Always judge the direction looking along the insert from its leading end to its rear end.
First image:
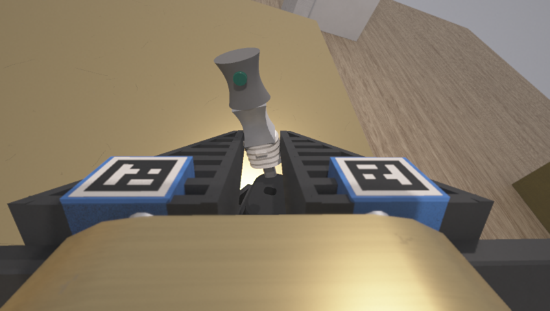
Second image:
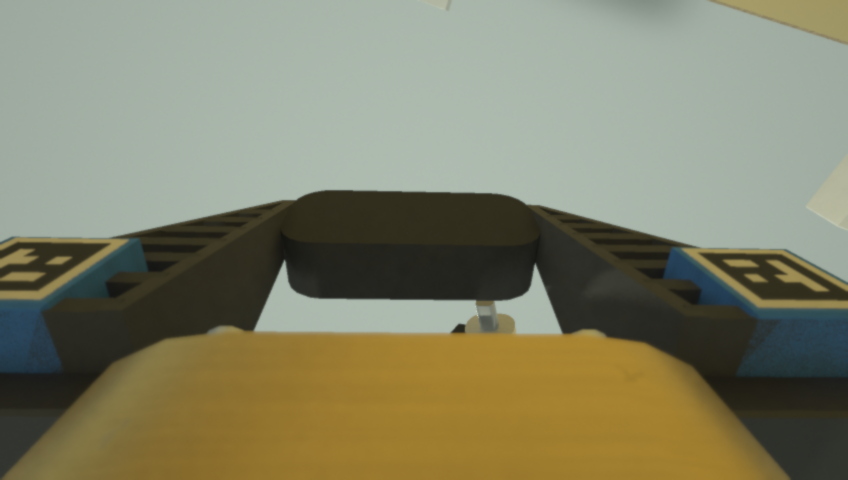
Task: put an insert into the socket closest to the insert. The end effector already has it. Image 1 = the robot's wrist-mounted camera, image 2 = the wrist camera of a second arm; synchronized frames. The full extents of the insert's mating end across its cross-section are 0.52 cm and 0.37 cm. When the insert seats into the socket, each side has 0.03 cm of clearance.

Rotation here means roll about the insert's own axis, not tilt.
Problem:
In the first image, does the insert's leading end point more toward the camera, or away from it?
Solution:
Away
